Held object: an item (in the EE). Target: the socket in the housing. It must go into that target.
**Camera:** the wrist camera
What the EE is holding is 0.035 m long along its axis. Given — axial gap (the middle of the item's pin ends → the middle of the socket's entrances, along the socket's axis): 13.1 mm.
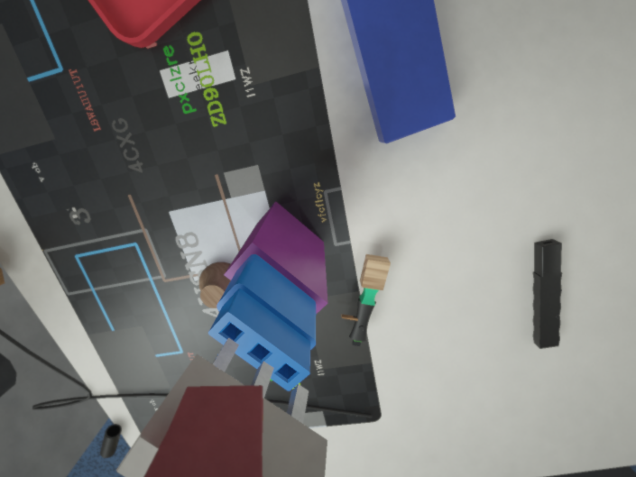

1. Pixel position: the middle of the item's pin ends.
(265, 368)
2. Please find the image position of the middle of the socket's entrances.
(259, 353)
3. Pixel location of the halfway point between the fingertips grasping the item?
(230, 454)
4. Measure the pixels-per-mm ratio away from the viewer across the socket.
2.4
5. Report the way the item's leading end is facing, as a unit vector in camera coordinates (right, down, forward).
[0.18, -0.32, 0.93]
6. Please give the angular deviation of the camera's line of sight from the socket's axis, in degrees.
43
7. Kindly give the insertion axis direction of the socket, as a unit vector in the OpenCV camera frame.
[0.07, -0.33, 0.94]
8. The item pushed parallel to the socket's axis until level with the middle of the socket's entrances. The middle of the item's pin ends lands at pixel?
(272, 338)
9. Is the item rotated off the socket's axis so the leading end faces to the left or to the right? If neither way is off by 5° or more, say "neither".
Right
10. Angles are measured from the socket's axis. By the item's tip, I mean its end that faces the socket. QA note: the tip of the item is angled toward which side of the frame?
Right
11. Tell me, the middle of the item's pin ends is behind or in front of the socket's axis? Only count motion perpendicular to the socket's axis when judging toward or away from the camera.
In front
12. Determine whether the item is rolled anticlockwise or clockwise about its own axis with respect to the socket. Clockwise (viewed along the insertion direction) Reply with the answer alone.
Anticlockwise
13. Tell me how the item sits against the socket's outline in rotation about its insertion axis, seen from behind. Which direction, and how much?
Counterclockwise, 8 degrees
